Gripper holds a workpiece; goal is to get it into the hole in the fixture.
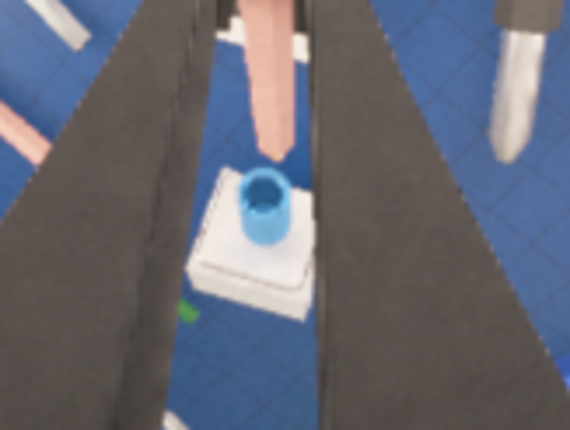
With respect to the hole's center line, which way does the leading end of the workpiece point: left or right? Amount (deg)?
1° right
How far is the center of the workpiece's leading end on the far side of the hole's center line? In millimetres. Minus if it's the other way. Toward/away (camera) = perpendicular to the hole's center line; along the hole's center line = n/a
-0.7
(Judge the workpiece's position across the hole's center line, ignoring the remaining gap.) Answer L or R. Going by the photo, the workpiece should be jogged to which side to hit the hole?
L
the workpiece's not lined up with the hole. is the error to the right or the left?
to the right
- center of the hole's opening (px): [263, 192]
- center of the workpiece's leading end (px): [277, 160]
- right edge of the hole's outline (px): [283, 191]
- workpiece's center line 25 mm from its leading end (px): [274, 131]
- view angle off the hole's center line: 20°
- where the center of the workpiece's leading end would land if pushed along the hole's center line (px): [278, 194]
